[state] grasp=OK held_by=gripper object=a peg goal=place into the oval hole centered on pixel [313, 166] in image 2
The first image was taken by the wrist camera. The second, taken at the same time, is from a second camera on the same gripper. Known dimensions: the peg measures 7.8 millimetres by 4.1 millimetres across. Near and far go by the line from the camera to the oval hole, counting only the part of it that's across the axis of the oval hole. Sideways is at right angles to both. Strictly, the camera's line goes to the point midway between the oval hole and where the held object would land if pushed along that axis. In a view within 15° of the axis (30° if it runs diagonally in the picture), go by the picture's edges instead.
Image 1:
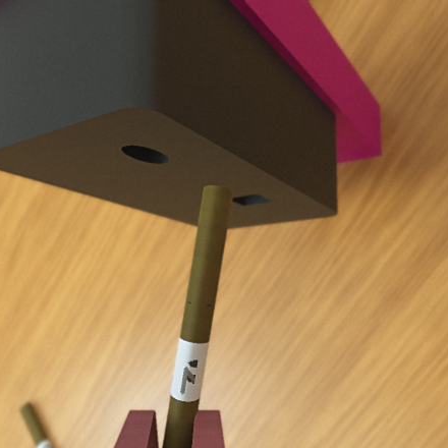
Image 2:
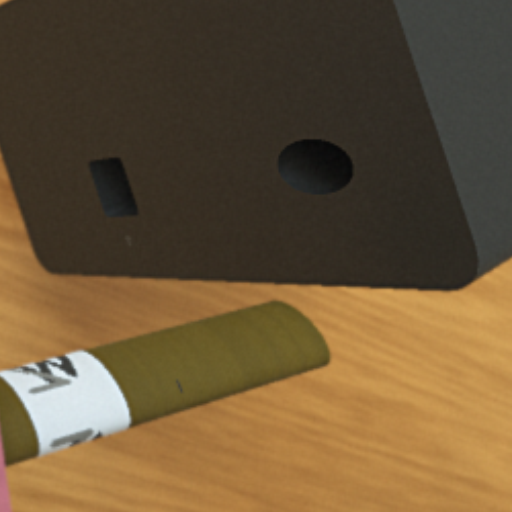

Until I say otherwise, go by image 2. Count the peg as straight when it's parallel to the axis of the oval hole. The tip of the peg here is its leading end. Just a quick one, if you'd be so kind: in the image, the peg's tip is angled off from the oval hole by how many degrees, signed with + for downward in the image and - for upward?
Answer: +10.5°
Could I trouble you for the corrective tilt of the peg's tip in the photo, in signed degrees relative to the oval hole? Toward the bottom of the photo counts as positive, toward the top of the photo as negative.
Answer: -10.5°
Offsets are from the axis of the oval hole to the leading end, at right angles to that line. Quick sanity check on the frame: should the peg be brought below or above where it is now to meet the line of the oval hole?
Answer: Above
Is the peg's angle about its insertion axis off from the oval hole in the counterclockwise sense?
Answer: No.
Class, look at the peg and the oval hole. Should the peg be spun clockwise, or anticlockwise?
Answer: anticlockwise
